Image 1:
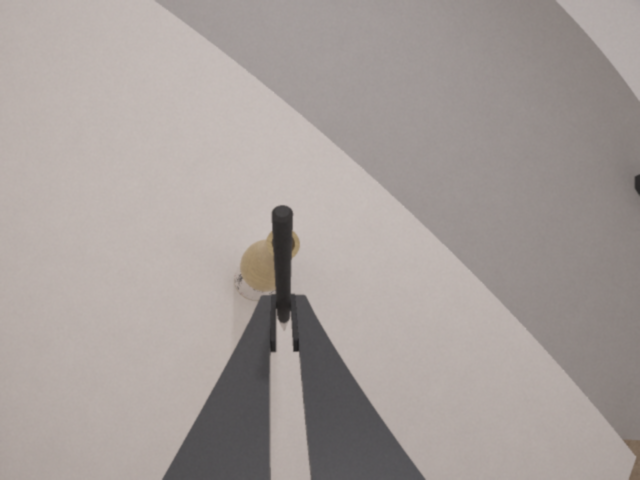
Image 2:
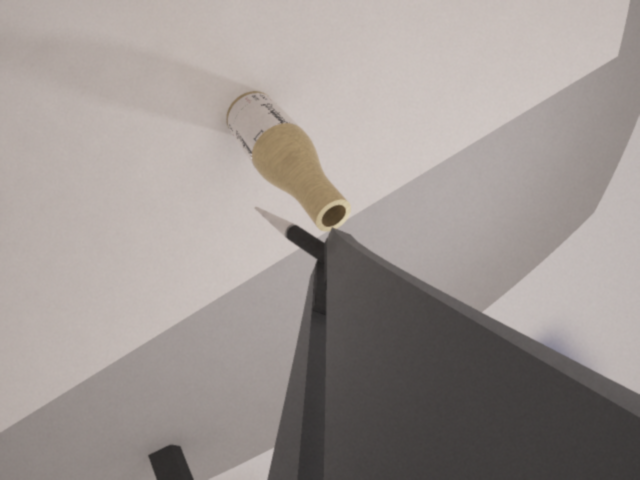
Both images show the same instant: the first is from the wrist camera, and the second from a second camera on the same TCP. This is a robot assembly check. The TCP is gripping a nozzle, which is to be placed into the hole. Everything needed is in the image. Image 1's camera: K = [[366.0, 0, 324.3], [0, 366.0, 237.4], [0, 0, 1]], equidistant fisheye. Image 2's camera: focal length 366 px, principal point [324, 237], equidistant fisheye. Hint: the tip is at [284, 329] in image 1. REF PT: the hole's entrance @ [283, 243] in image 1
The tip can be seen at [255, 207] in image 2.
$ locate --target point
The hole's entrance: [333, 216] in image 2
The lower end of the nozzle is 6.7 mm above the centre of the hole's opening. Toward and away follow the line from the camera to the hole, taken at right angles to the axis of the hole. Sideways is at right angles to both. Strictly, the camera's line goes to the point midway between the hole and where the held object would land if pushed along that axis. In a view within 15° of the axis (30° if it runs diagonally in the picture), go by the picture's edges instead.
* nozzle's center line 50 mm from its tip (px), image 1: [283, 285]
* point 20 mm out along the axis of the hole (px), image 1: [292, 231]
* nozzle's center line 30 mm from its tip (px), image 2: [320, 250]
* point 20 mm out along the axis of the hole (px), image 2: [358, 246]
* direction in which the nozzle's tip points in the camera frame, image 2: [-0.75, -0.48, 0.45]
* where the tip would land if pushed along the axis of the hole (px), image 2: [249, 196]
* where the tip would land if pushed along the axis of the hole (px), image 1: [281, 330]
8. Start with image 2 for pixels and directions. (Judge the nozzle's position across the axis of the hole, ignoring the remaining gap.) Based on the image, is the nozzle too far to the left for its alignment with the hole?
Yes
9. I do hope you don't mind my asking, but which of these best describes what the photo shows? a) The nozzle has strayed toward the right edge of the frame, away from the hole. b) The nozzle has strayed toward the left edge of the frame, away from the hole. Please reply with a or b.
b
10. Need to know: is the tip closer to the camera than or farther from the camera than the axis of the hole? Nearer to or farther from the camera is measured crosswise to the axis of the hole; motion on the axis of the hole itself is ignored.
closer
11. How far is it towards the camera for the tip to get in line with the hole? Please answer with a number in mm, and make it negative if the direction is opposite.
-38.8
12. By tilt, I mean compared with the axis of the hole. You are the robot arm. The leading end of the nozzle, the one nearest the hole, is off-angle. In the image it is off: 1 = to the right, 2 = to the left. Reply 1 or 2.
2
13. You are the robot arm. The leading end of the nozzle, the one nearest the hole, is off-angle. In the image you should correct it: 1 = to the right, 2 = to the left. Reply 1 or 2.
1
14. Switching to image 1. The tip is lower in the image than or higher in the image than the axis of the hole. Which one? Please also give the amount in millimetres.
lower, 44.9 mm
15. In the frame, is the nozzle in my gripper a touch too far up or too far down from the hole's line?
down
